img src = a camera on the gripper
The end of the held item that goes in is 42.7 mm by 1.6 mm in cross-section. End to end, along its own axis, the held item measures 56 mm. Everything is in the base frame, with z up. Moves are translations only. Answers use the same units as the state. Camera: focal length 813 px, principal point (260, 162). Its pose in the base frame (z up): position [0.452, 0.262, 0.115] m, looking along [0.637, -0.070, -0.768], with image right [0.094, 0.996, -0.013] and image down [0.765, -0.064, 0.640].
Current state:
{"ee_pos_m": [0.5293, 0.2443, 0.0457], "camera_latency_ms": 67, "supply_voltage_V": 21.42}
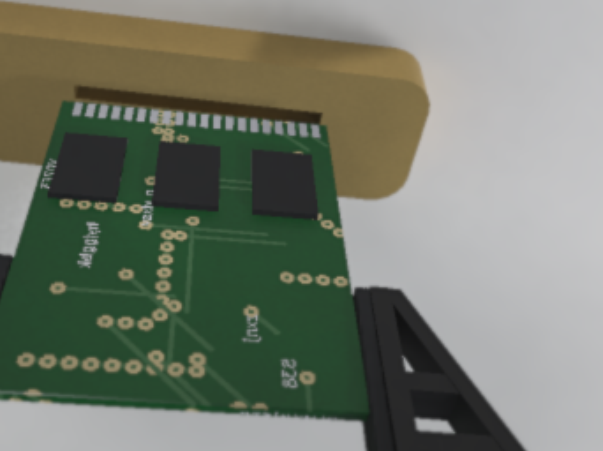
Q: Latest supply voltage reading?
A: 21.42 V

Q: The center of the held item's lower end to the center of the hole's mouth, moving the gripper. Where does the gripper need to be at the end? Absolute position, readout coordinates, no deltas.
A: [0.5351, 0.2431, 0.0345]

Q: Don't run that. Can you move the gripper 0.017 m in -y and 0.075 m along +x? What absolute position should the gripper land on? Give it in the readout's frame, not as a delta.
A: [0.6043, 0.2273, 0.0457]
